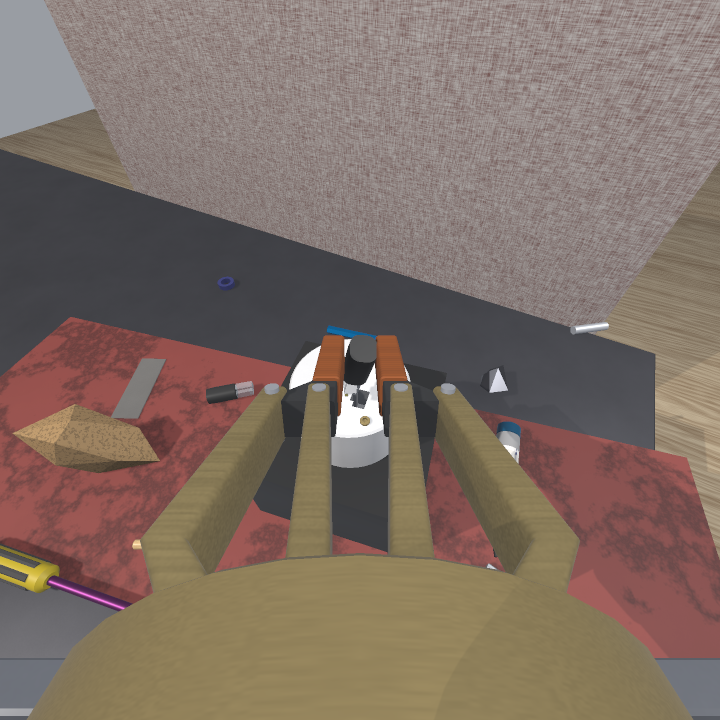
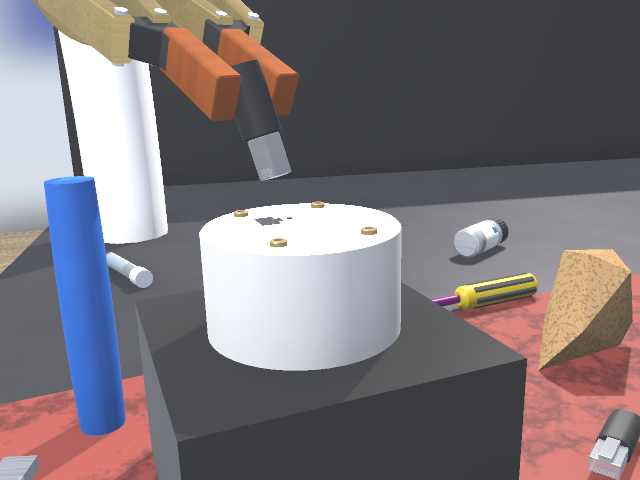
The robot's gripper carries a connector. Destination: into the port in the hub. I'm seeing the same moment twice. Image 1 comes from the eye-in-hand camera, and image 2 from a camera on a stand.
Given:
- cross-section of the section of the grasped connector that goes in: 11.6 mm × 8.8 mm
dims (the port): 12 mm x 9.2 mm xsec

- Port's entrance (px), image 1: [360, 398]
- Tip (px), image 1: [350, 384]
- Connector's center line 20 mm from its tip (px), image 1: [356, 368]
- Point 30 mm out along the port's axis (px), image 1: [361, 364]
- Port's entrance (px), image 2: [267, 221]
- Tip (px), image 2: [276, 176]
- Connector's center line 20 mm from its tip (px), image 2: [258, 122]
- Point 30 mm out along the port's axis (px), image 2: [262, 137]
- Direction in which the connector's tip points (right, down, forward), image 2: [0.30, 0.94, 0.17]
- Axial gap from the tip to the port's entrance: 15.3 mm
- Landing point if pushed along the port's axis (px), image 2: [278, 218]
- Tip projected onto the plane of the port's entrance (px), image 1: [351, 400]
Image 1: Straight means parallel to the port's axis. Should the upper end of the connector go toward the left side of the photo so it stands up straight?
Yes
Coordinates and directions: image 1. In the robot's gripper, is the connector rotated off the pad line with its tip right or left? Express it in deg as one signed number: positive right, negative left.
-9
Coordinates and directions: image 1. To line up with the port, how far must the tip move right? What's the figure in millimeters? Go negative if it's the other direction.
5.5
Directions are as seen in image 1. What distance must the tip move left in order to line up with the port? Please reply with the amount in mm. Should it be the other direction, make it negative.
-5.5
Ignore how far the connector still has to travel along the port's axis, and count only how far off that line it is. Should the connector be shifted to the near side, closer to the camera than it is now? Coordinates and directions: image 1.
No
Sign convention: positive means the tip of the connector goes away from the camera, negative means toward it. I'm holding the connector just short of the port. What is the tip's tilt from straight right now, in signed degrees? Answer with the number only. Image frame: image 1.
14
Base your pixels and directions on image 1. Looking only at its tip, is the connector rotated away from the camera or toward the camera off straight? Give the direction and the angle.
Away from the camera, 14°
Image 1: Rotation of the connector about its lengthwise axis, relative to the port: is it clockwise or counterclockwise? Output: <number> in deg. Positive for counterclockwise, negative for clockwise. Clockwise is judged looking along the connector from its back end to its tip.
17
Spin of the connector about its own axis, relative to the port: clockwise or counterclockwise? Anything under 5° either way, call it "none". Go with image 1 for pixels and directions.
Counterclockwise
